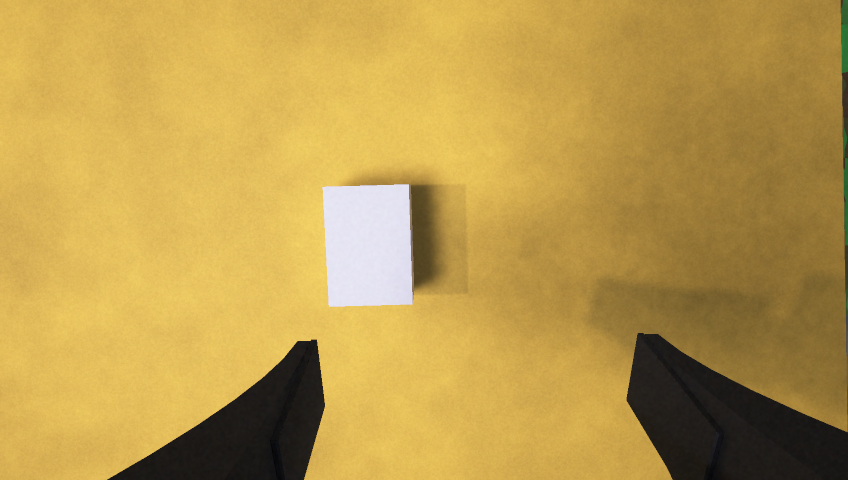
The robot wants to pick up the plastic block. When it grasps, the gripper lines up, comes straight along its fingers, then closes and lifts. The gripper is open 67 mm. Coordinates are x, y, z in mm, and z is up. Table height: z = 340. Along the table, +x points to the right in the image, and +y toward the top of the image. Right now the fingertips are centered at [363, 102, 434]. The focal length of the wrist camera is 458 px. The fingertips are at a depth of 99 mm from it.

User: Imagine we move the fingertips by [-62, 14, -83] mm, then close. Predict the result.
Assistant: A finger hits the plastic block on the way in.

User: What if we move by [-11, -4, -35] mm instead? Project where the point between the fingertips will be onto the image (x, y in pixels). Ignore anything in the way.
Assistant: [424, 337]

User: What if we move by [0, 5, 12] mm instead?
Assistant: [483, 370]

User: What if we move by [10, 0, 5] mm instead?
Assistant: [526, 379]
